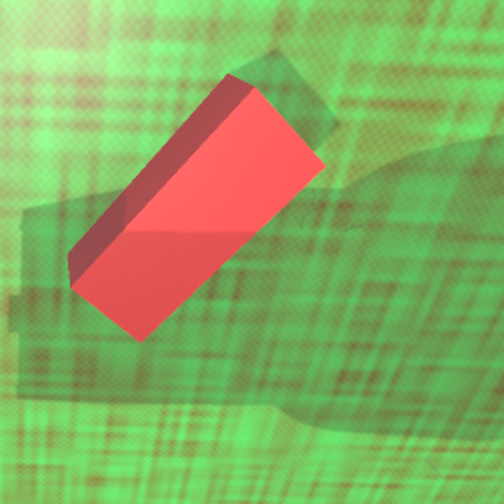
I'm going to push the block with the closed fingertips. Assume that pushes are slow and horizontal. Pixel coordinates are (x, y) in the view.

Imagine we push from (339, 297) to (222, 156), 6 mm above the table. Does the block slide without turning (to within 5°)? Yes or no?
No
